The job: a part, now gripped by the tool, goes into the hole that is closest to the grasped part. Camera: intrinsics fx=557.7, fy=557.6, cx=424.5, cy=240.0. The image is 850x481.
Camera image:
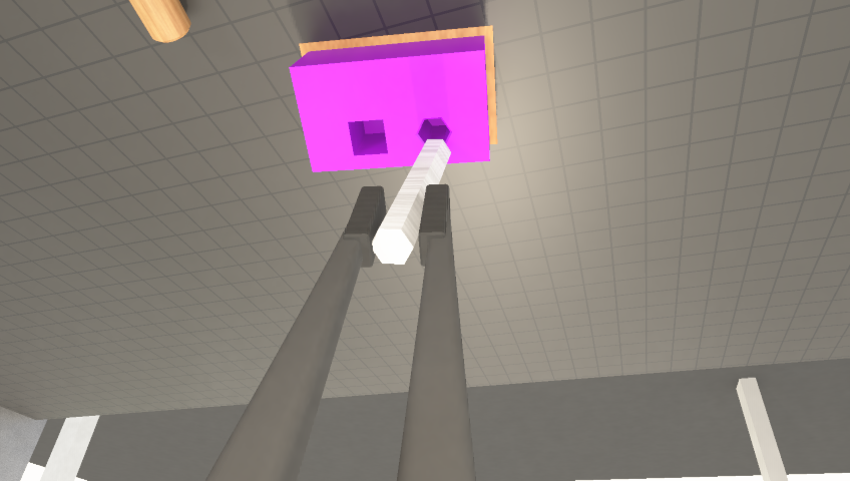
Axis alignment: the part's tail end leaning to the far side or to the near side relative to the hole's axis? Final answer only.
Near side
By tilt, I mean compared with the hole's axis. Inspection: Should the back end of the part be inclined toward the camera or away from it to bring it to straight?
The back end should be inclined 2° away from the camera.
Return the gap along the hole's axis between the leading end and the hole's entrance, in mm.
3.6 mm
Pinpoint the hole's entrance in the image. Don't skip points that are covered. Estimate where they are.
(433, 133)
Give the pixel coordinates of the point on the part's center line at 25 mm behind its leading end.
(422, 180)
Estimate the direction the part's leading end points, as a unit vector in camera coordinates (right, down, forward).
[0.17, -0.47, 0.87]
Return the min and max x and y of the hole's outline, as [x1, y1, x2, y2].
[418, 119, 449, 147]
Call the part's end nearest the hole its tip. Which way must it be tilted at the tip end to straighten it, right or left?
left
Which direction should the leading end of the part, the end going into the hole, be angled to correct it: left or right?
left
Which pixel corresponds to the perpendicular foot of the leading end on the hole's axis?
(433, 137)
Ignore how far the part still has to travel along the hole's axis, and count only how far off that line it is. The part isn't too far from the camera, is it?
Yes, it is.
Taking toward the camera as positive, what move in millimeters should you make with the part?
5.0 mm
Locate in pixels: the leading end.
(435, 152)
